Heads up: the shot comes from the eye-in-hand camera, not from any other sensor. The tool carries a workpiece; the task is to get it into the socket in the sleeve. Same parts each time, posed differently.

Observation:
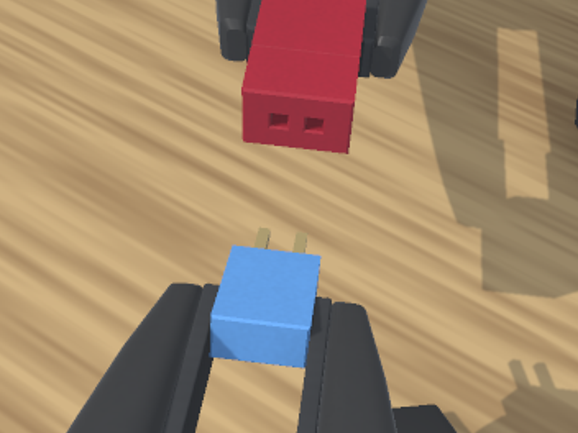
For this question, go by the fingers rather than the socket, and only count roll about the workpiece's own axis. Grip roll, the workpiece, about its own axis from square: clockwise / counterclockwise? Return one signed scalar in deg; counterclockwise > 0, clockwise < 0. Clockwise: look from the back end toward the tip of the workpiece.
0
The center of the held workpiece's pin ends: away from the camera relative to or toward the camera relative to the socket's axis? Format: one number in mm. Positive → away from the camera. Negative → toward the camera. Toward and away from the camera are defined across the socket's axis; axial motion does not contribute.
4.5
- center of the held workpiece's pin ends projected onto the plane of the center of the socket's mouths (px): (297, 146)
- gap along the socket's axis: 16.8 mm

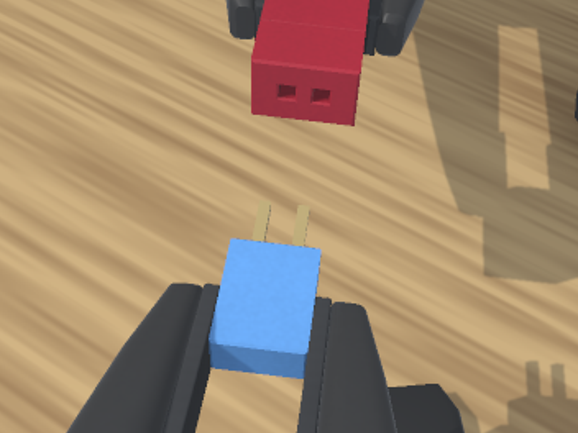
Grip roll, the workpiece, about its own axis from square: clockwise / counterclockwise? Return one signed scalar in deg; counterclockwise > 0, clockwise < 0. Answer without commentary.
0
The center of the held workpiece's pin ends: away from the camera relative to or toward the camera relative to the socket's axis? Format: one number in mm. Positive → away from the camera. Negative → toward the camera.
0.0
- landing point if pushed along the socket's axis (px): (303, 95)
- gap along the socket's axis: 22.1 mm

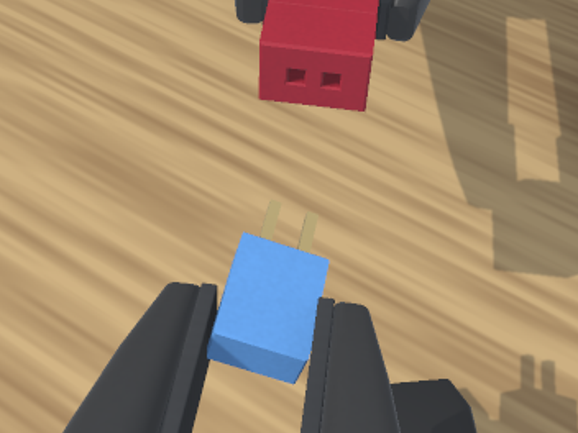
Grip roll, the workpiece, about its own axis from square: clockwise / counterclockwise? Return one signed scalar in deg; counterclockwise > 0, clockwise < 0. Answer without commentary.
-13
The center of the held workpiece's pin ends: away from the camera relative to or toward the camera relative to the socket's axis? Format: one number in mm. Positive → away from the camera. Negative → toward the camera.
4.7
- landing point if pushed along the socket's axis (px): (310, 103)
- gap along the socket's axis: 21.0 mm

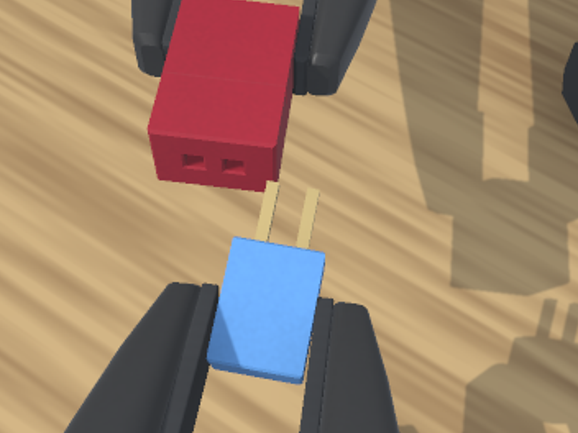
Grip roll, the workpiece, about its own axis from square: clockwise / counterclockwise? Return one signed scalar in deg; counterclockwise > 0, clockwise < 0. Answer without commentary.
0
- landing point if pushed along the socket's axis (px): (295, 172)
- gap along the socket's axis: 2.3 mm

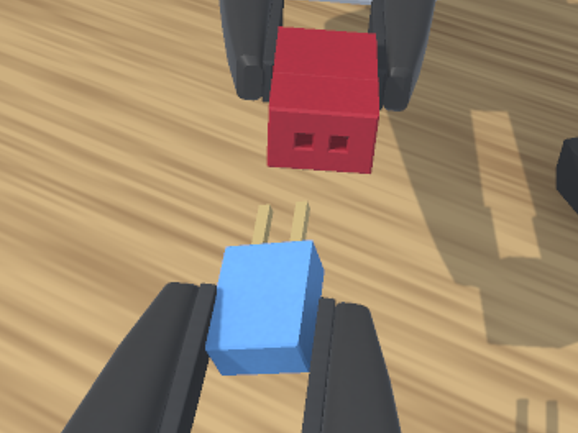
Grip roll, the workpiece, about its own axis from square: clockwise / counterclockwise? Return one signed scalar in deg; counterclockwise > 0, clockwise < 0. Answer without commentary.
17
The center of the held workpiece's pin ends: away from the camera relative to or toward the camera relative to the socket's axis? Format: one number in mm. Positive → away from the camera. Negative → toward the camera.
-1.1
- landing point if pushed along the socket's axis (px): (290, 134)
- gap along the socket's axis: 16.3 mm

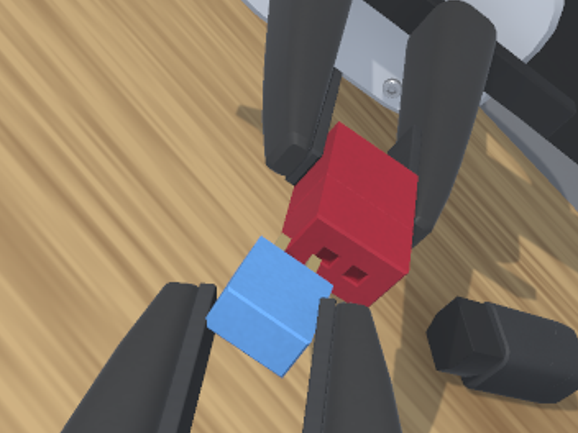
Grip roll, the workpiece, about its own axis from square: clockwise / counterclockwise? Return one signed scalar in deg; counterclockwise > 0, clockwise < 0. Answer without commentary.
-28
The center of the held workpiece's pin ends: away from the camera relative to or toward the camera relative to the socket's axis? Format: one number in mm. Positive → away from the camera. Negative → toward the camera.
-3.0
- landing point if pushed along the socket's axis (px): (301, 242)
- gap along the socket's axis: 1.8 mm

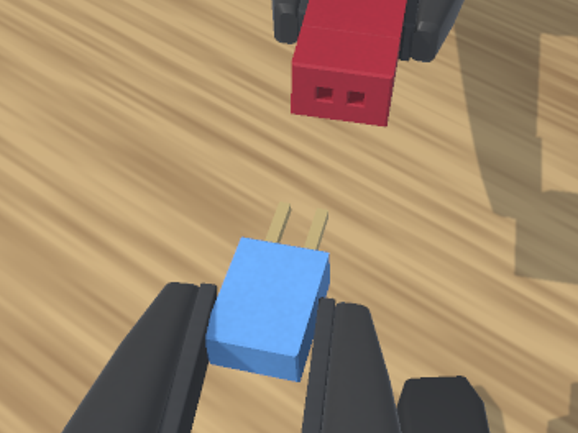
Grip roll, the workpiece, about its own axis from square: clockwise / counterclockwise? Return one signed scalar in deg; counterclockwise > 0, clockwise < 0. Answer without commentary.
5
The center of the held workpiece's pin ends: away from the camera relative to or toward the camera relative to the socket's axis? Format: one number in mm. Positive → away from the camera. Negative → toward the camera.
-6.0
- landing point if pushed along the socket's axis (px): (337, 65)
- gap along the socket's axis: 29.4 mm

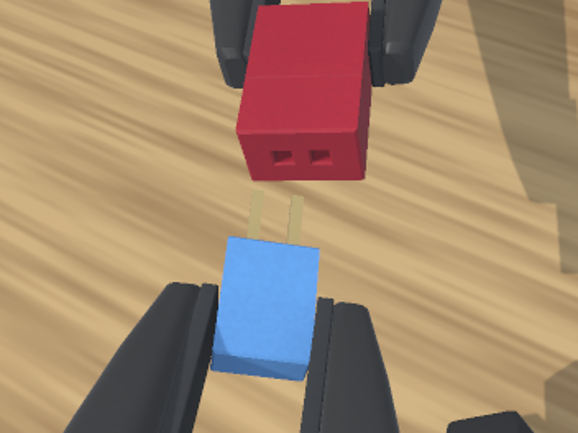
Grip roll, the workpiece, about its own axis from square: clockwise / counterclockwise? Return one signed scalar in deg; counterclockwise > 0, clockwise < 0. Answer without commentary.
-7
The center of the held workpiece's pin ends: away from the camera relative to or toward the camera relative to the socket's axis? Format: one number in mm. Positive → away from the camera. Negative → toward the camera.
0.3
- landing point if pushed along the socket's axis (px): (283, 156)
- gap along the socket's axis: 6.5 mm
